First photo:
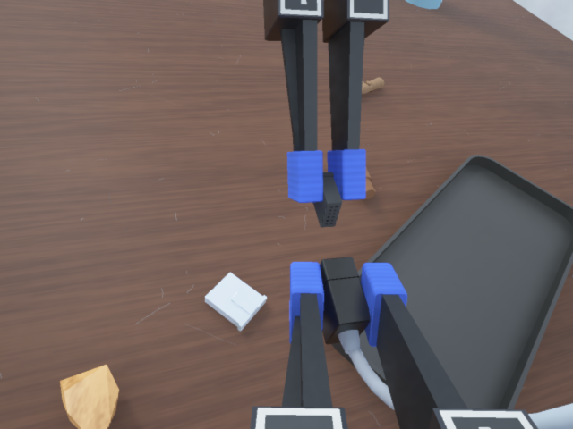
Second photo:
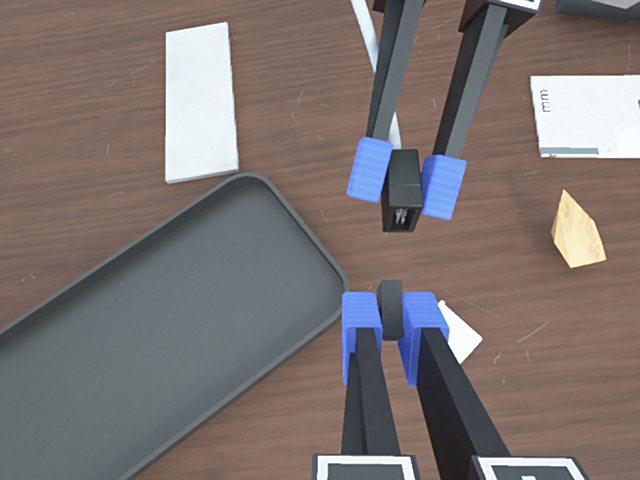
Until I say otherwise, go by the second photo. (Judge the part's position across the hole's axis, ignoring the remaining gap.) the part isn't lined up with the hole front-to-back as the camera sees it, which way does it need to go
back, away from the camera

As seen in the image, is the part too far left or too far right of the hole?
Too far left

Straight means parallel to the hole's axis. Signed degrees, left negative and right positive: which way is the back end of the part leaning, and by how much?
-3°

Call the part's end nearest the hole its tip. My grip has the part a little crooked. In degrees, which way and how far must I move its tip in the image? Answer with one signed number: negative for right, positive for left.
3°

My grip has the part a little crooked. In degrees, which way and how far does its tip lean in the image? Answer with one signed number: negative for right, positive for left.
-3°

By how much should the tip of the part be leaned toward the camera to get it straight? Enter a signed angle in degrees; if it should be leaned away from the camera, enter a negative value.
-7°
